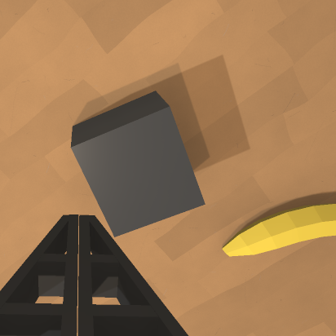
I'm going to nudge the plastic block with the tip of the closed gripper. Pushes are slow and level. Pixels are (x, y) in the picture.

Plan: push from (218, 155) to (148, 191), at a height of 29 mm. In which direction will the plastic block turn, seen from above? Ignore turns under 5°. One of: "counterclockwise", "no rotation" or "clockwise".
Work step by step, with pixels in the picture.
In the picture, it goes mostly left.
The center of mass is at (135, 163). Projected to the push's height, it's at (136, 167).
The push's line passes below the center of mass.
Pushing left, below the center of mass, turns it clockwise.
Answer: clockwise
